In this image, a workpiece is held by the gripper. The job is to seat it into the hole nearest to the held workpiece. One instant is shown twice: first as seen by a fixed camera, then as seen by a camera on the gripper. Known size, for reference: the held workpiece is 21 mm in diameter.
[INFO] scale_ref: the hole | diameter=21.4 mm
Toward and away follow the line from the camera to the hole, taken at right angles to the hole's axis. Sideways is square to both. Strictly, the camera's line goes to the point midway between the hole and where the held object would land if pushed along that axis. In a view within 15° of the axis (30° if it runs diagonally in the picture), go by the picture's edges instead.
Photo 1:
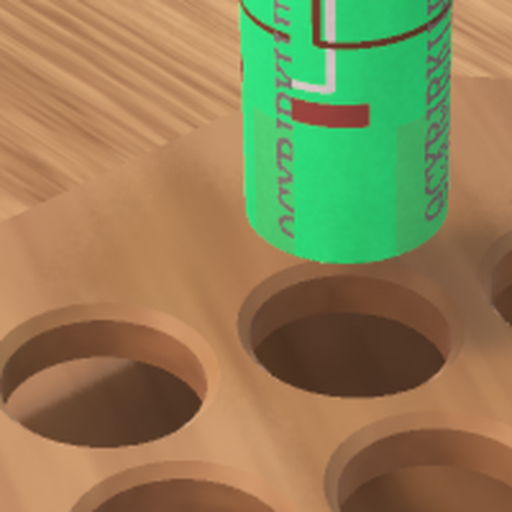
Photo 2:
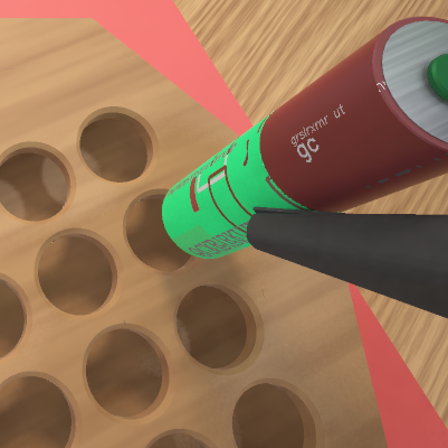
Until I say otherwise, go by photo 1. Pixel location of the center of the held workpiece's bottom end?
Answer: (346,208)

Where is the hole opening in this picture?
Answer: (351,326)

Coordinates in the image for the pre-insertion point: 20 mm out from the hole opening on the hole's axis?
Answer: (359,164)

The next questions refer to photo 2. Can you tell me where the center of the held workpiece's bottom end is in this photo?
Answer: (201,217)

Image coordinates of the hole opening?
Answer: (166,231)

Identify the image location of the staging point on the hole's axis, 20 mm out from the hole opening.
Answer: (198,215)

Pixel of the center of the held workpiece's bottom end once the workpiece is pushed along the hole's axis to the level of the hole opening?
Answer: (183,226)

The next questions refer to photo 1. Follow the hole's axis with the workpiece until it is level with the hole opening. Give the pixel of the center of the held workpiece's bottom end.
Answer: (342,296)

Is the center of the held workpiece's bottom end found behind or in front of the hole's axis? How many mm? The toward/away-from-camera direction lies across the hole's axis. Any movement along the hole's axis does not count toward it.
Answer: 5.1 mm behind

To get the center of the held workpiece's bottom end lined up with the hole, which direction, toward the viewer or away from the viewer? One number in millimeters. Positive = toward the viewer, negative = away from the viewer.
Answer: 5.1

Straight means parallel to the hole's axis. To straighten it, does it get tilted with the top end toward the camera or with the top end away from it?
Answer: Top toward

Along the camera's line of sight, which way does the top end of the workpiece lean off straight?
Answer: Away from the camera

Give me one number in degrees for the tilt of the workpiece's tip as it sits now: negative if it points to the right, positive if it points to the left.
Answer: -3°

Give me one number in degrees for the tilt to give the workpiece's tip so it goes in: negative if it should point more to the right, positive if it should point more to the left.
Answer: +3°
